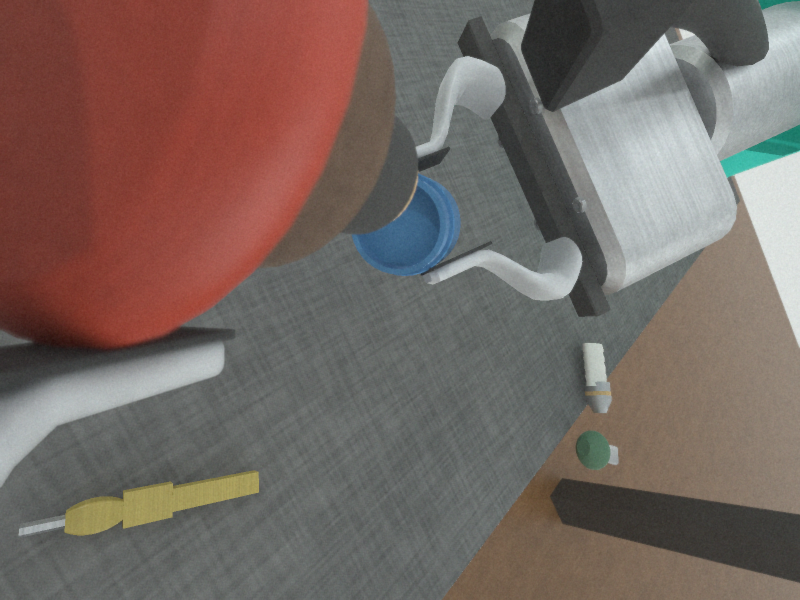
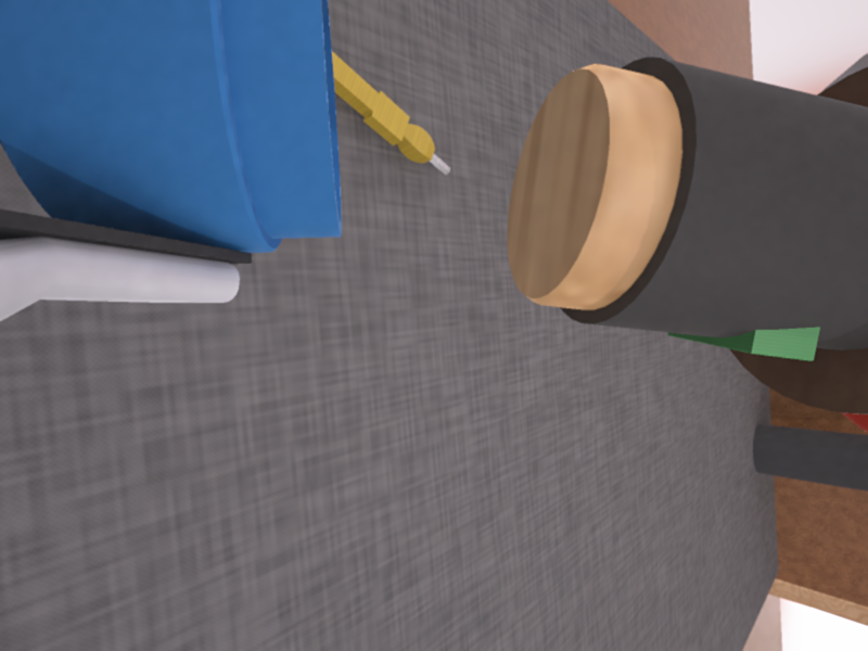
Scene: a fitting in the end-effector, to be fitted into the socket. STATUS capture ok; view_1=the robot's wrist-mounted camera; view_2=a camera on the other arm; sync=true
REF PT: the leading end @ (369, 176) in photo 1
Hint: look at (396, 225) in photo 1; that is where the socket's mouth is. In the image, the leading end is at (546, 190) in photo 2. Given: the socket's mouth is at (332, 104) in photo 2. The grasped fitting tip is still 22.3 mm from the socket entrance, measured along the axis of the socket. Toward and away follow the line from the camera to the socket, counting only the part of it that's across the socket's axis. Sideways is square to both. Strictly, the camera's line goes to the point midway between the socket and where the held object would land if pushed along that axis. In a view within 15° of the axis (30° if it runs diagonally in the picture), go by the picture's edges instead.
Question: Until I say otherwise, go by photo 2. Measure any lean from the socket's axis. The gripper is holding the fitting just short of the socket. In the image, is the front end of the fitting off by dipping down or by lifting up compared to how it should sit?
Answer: up
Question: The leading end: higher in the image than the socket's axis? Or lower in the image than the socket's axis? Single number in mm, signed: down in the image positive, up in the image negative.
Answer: 8.6
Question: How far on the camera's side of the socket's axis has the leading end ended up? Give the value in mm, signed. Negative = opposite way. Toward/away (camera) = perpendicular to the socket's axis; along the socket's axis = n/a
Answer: 7.9
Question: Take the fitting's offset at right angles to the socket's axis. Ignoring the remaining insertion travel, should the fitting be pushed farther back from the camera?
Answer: Yes.
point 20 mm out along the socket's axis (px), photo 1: (375, 227)
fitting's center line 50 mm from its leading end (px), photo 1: (201, 89)
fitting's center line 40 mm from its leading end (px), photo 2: (842, 239)
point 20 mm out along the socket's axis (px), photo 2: (508, 108)
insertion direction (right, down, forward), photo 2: [-0.99, 0.06, -0.16]
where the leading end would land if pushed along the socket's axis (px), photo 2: (336, 192)
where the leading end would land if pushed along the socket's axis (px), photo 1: (394, 183)
